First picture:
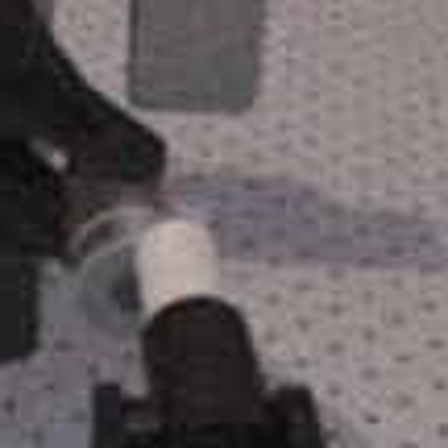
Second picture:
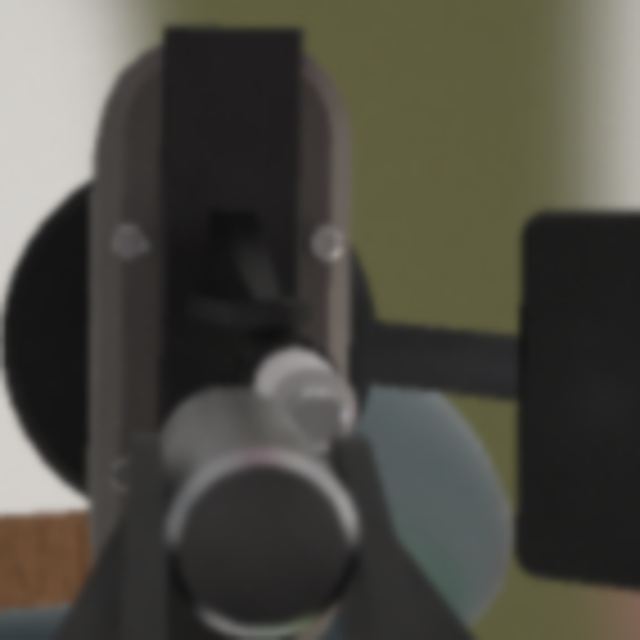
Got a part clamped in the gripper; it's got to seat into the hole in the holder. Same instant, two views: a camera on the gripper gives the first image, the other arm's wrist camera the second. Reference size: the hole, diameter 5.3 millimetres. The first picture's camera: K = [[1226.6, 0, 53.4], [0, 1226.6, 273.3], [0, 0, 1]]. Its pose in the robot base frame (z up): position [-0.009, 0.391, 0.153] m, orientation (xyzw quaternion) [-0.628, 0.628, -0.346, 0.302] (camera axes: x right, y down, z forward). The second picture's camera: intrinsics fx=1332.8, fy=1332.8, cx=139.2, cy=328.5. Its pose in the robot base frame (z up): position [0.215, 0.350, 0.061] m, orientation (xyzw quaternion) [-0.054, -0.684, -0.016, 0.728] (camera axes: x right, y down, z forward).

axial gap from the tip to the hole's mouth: 0.4 mm
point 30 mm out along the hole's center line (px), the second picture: (210, 405)
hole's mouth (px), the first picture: (133, 293)
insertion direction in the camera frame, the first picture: [-0.03, -0.53, 0.85]
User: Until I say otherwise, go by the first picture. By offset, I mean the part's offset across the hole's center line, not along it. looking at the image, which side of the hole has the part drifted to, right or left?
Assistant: right
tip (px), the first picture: (170, 230)
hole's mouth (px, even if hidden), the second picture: (230, 458)
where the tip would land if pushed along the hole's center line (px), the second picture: (320, 420)
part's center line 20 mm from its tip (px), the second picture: (292, 387)
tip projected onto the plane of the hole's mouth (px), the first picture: (169, 228)
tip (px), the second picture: (319, 419)
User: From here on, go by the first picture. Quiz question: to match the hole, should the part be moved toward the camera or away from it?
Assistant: Away from it
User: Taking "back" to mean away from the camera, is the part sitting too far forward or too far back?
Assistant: too far forward
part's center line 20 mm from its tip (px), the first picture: (195, 340)
